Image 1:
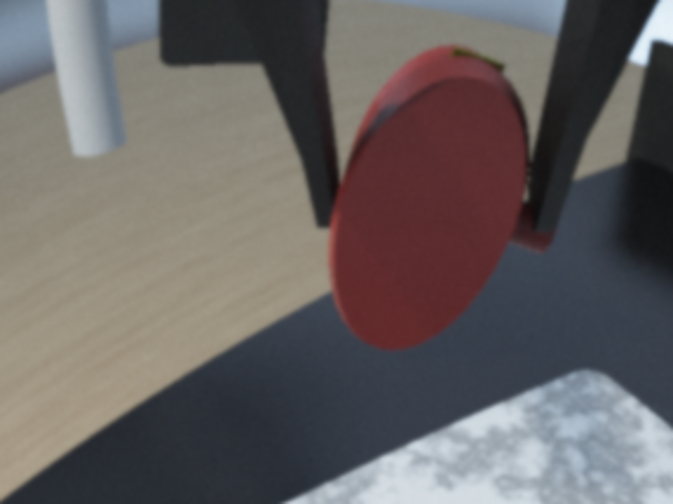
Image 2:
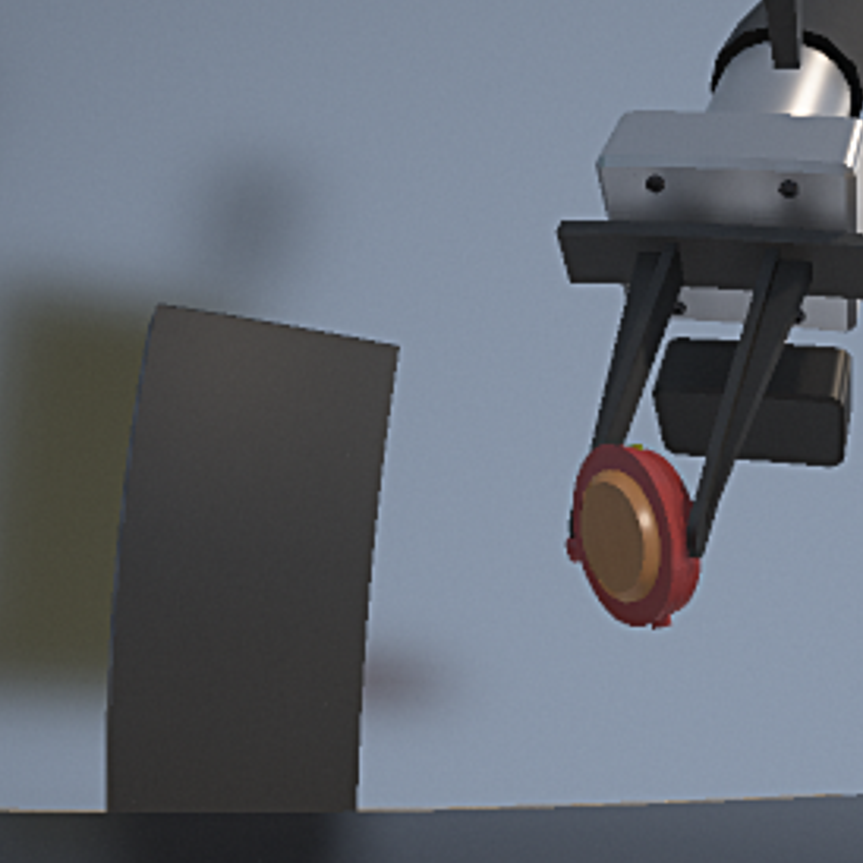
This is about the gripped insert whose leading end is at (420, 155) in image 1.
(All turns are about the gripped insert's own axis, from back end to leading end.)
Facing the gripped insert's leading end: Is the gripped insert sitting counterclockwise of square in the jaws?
Yes

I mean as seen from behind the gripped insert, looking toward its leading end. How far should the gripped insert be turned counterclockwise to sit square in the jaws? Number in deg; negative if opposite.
18.3

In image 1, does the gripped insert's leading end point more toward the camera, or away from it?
Away

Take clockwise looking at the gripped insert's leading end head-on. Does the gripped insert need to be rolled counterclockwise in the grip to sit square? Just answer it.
No

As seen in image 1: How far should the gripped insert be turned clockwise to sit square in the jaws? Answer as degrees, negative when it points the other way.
-18.3
